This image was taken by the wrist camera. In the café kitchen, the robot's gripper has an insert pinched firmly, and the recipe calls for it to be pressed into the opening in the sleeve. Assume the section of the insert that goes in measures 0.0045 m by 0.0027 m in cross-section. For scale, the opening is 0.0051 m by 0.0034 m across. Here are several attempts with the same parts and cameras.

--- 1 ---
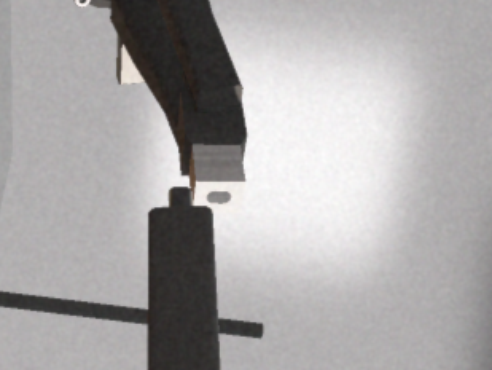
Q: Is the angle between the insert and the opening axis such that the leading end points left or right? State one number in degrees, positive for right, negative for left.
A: +2
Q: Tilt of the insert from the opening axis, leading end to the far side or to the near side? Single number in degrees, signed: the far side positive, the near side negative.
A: +1
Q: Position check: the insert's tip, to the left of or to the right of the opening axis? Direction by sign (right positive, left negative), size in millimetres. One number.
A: -7.5
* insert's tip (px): (179, 191)
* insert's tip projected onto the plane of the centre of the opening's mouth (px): (178, 175)
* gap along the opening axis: 4.9 mm

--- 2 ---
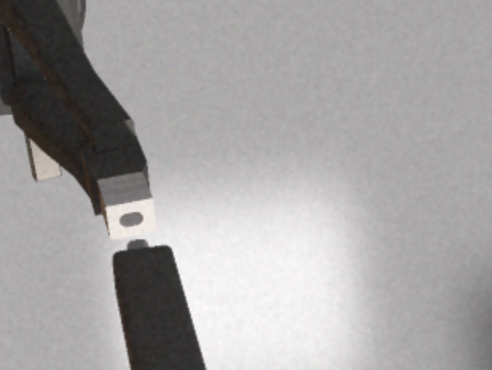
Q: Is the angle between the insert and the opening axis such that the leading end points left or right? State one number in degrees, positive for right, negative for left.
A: +3
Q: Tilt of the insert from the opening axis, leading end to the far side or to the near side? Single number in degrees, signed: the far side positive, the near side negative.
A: +3
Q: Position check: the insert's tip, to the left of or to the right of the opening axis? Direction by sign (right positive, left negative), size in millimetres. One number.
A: -0.6
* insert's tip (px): (137, 244)
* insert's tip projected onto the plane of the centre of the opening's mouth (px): (130, 224)
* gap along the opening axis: 7.8 mm

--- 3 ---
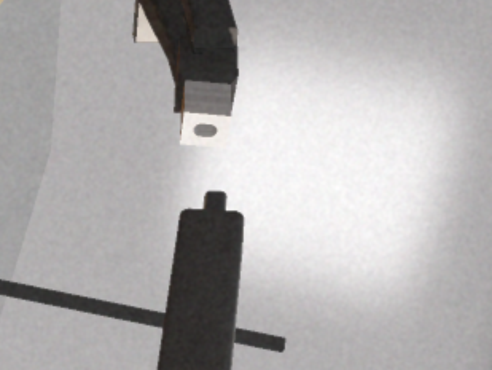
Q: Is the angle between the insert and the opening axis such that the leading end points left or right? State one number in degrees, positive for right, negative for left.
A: +5
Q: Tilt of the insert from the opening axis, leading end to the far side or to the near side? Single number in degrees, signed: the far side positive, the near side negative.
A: +1
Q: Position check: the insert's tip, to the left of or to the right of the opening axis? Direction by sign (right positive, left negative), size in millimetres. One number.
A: +2.1
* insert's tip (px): (215, 195)
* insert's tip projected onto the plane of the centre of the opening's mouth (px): (215, 121)
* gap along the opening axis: 23.5 mm

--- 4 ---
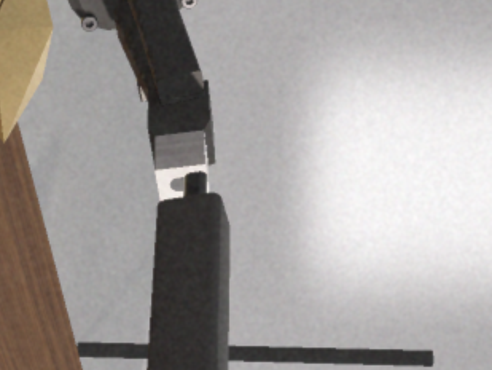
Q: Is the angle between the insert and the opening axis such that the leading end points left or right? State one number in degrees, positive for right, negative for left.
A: +3
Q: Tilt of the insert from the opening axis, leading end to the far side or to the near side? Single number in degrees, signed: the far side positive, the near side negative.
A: -7
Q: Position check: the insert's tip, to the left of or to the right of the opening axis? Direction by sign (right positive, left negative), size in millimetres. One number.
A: +2.6
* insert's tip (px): (195, 176)
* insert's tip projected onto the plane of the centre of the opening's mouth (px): (195, 158)
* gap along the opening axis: 5.8 mm

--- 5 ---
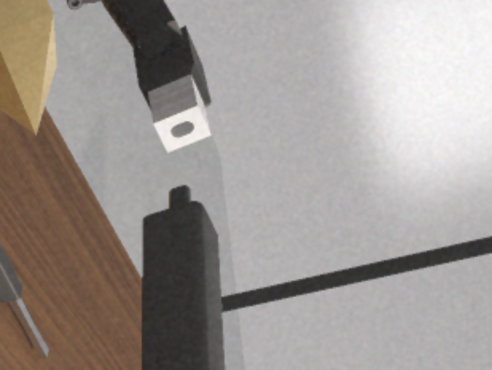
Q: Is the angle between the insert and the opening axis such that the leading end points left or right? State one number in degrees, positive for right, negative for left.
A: +6
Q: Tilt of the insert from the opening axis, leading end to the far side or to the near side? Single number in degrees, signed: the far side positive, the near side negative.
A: 0
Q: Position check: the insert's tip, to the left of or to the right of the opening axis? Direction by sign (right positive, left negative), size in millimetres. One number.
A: -2.8
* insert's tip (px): (179, 191)
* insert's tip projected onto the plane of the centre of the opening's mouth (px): (167, 124)
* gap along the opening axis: 21.6 mm
